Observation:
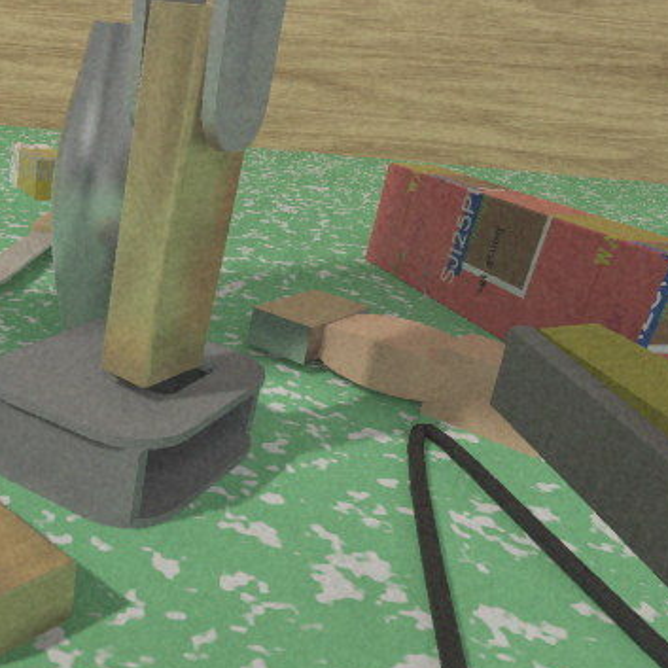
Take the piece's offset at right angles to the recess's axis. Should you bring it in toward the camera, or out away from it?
Out away from it
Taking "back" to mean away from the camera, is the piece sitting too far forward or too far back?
too far forward
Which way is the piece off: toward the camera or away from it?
Toward the camera, 7.4 mm.
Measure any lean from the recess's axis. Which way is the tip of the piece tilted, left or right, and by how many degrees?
Left, 2 degrees
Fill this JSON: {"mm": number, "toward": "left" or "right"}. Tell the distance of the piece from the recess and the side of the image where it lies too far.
{"mm": 2.9, "toward": "left"}
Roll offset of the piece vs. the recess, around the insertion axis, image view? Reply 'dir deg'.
cw 6
